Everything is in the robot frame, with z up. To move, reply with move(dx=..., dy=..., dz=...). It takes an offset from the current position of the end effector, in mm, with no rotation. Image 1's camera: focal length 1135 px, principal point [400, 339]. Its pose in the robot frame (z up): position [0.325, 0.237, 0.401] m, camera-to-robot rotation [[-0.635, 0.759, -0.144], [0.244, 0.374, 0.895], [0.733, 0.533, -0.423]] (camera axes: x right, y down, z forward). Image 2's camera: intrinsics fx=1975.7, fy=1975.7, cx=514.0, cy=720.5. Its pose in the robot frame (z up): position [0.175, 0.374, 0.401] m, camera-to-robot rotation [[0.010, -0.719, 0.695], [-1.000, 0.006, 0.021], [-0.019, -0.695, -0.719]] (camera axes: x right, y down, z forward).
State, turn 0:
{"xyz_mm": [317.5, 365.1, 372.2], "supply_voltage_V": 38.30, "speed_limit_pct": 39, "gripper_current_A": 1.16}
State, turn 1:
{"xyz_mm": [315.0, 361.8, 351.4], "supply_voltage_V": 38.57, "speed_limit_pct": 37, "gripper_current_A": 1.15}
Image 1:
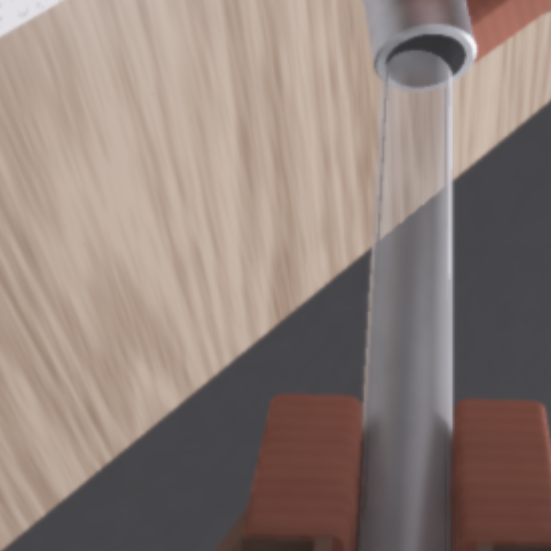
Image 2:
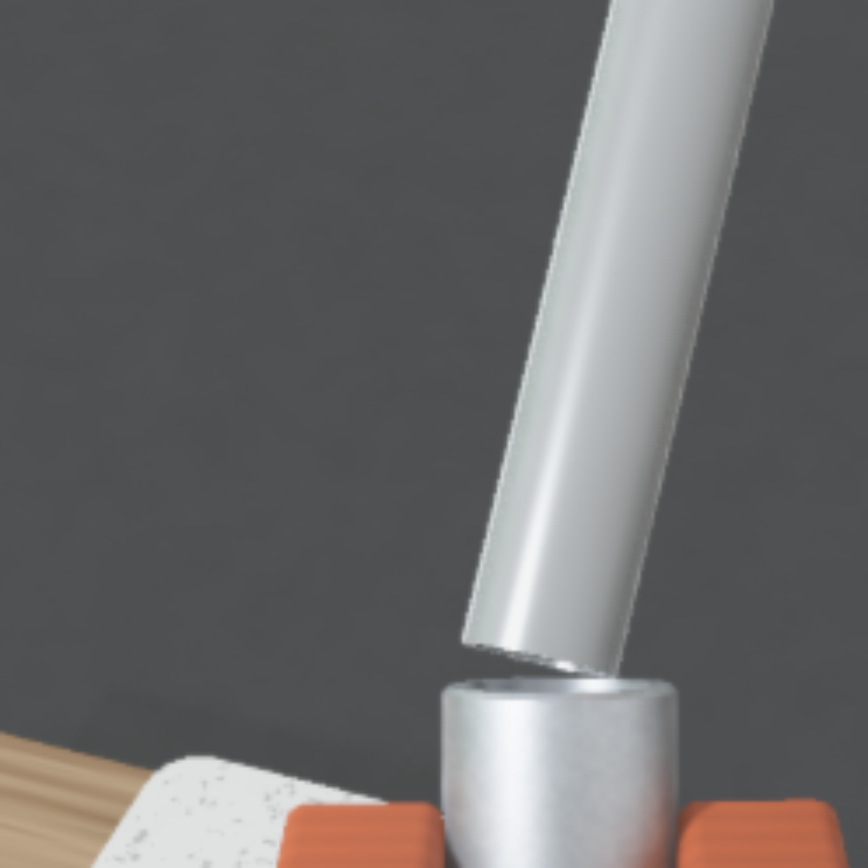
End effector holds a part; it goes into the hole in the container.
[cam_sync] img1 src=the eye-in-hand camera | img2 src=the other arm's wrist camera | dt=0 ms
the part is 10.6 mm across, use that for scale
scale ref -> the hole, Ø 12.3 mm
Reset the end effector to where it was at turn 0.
move(dx=2.5, dy=3.3, dz=20.8)
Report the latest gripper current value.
1.15 A
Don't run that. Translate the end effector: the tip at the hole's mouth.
move(dx=-2.5, dy=-1.4, dz=0.1)
